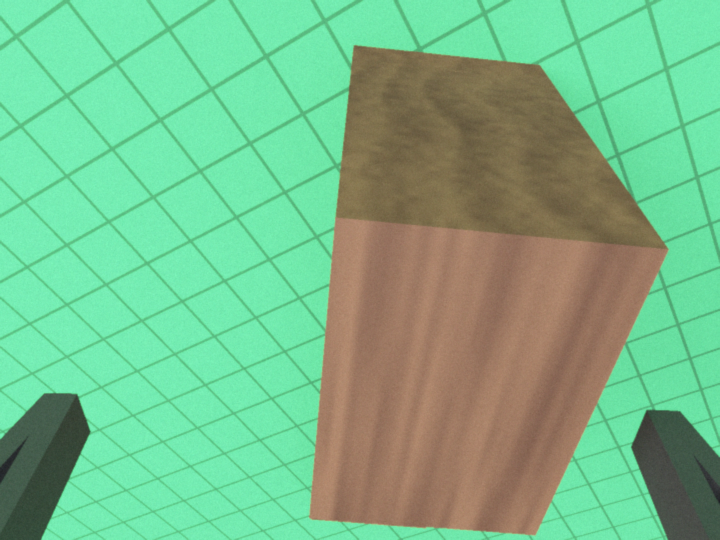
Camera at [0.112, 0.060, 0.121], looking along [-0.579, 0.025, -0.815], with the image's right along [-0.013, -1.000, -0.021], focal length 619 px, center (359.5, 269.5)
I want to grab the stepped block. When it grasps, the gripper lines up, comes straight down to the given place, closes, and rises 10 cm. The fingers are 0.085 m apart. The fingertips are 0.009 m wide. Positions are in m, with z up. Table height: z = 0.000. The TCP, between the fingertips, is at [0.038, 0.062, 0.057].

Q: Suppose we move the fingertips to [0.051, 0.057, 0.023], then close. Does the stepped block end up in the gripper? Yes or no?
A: Yes

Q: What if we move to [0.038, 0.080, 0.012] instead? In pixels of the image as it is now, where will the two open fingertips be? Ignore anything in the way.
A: [84, 251] and [482, 261]

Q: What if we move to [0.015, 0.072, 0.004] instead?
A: [153, 311] and [498, 321]

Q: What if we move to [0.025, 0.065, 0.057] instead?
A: [88, 466] and [600, 481]
